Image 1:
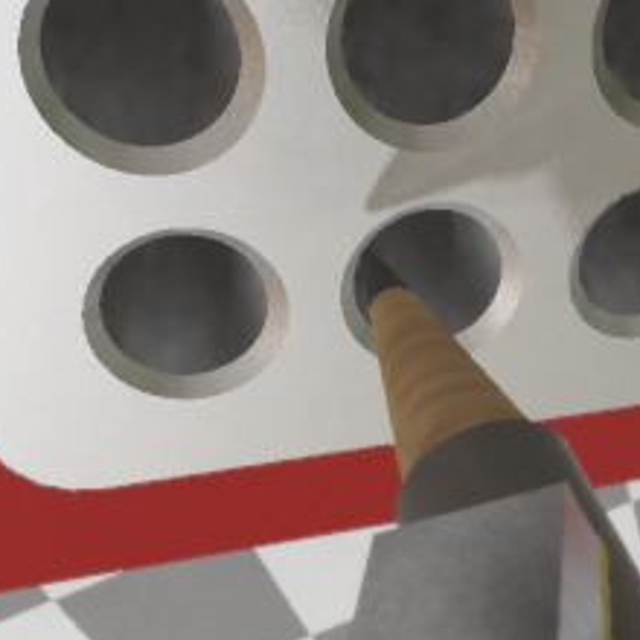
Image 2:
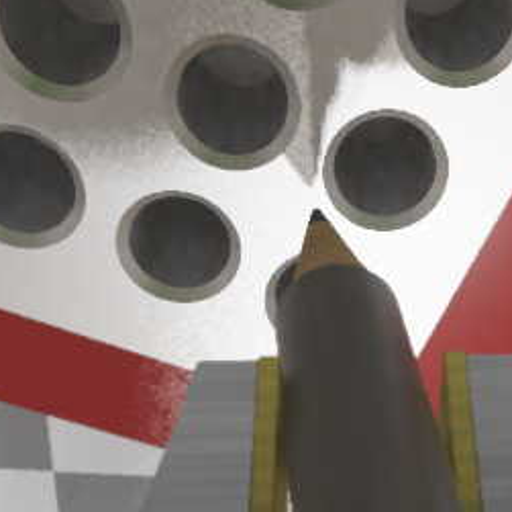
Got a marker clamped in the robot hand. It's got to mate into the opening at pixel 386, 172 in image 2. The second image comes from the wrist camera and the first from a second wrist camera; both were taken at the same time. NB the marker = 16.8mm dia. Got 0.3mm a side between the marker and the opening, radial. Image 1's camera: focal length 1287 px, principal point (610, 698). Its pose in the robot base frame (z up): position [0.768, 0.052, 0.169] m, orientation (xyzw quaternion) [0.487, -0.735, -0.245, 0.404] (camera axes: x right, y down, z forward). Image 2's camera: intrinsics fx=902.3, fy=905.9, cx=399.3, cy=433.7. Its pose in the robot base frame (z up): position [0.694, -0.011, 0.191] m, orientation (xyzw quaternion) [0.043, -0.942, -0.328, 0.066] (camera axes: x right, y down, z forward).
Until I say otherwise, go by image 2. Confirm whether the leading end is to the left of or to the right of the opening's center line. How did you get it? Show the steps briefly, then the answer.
Leading end at (316, 212), opening at (386, 172)
Gap along the axis ≈ 5.9 mm
Pushed straight in, it lands at (315, 197)
Its miss has a component of 73.4 px to the left
Scale that way ≈ 6.0 px/mm
Offset = 73.4 / 6.0 = 12.2 mm
So: left
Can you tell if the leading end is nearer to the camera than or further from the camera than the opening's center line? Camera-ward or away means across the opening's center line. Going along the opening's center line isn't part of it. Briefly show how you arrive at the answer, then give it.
Image 2: leading end at (316, 212), opening at (386, 172)
Image 1: leading end at (367, 255), opening at (433, 289)
Let g be the gap along the axis, d the offset away from image 2's camera, and s the offset to the right in image 2
s ≈ -12.2 mm
In image 2 it looks 3.7 mm out along the axis: 0.39 g + 0.92 d + 0.09 s = 3.7
In image 1 it looks -5.7 mm out along the axis: 0.61 g + 0.13 d + 0.79 s = -5.7
Solving: g = 5.9 mm, d = 2.7 mm
So: further
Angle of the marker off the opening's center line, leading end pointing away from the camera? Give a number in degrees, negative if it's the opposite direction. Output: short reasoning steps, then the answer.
Leading end at (316, 212)
50 mm back along its center line: (350, 384)
If it were straight, that would be at (326, 394)
The difference has a component of 6.4 px nearer to the camera
At about 6.85 px/mm, that's 6.4 / 6.85 = 0.9 mm
Its rear end leans asin(0.9 / 50) = 1° that way, so its leading end points further from the camera
So: 1
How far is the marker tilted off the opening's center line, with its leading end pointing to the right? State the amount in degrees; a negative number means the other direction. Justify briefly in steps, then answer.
Leading end at (316, 212)
50 mm back along its center line: (350, 384)
If it were straight, that would be at (326, 394)
The difference has a component of 25.2 px to the right
At about 8.4 px/mm, that's 25.2 / 8.4 = 3.0 mm
Its rear end leans asin(3.0 / 50) = 3° that way, so its leading end points to the left
So: -3
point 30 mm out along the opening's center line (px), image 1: (518, 463)
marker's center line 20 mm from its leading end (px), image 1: (430, 382)
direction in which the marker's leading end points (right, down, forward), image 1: [-0.39, -0.77, 0.51]
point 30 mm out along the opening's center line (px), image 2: (404, 258)
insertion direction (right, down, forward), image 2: [-0.10, -0.62, 0.78]
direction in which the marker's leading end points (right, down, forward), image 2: [-0.15, -0.60, 0.79]
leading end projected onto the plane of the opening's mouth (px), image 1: (353, 223)
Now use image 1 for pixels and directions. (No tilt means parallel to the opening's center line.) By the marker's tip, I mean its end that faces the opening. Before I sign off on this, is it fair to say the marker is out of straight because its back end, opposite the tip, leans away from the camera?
Yes
